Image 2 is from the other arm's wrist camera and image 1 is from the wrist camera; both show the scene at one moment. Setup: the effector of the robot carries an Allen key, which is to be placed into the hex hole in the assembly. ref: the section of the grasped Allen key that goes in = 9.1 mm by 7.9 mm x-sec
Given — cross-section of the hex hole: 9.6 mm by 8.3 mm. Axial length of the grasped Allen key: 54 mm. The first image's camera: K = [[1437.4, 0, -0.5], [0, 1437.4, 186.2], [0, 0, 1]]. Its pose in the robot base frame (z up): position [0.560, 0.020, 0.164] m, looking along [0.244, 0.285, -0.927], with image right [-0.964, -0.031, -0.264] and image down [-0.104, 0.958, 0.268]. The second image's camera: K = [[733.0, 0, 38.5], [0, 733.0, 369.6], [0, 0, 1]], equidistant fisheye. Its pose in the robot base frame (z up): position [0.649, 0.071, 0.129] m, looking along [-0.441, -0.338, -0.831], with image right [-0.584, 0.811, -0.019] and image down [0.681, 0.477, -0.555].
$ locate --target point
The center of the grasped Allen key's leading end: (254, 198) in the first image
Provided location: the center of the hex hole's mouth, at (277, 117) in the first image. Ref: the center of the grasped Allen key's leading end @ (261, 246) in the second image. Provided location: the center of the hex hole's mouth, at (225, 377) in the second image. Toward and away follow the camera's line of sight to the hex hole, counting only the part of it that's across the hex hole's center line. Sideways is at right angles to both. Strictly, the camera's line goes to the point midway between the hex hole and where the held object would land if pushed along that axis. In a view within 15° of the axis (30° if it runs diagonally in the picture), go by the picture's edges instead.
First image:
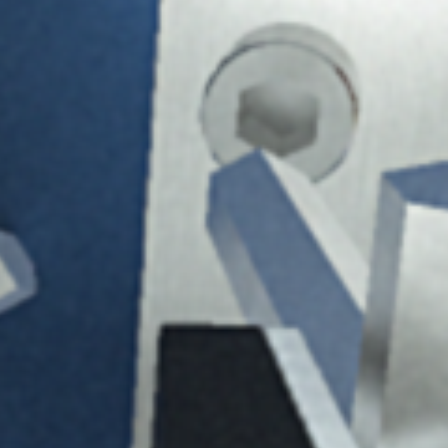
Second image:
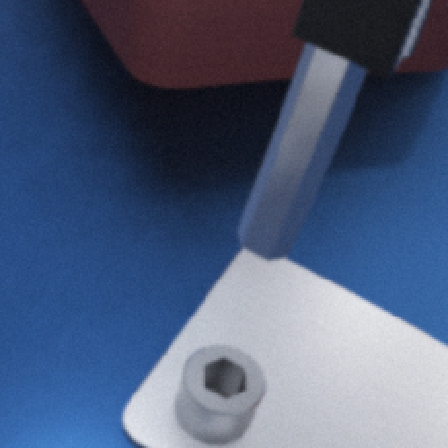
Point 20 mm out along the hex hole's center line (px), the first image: (259, 166)
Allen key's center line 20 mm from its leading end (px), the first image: (305, 292)
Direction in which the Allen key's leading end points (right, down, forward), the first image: [-0.01, -0.31, 0.95]
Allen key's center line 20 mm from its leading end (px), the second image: (307, 133)
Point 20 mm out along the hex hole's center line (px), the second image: (247, 312)
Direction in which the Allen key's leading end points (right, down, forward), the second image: [-0.17, 0.71, 0.69]
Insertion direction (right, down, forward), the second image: [0.02, 0.56, 0.83]
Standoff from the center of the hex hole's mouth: 34.5 mm
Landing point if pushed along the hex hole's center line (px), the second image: (221, 371)
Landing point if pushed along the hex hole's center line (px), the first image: (287, 107)
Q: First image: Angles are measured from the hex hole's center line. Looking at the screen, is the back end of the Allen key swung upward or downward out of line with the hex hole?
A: downward
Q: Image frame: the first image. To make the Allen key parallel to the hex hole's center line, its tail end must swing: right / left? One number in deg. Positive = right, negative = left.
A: -16
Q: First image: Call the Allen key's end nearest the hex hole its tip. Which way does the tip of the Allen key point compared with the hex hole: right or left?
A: Left
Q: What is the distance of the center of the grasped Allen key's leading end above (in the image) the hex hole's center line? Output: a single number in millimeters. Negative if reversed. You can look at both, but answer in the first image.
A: 1.2
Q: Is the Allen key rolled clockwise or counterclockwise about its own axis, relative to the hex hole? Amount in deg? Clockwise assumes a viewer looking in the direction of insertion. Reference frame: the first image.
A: 0°
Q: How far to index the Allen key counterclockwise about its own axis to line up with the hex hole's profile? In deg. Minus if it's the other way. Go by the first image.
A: 0
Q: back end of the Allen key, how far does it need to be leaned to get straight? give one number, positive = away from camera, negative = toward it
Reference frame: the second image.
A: -15°
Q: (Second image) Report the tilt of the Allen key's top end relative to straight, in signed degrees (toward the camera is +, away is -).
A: -15°
